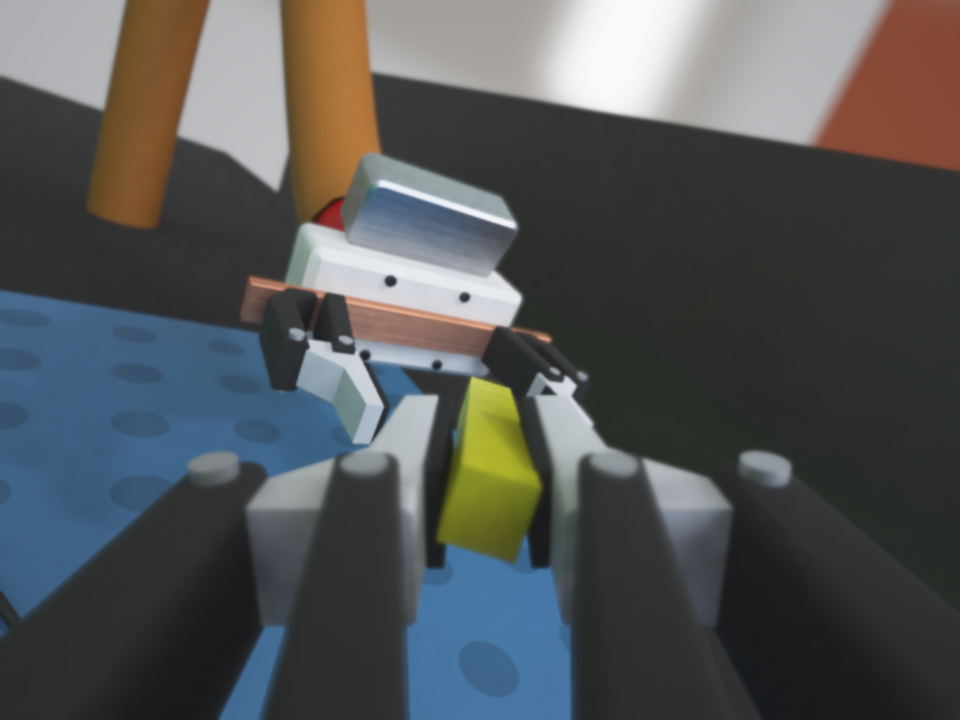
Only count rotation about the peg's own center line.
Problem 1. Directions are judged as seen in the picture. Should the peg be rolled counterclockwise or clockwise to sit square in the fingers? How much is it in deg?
18° counterclockwise
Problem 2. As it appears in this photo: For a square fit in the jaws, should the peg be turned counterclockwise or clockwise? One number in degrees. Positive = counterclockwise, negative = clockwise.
18
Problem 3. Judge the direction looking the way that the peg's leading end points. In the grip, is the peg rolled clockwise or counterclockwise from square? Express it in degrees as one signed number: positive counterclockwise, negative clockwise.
-18
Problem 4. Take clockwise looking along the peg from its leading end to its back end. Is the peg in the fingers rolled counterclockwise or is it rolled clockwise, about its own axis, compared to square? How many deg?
18° counterclockwise
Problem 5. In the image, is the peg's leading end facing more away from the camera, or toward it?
away
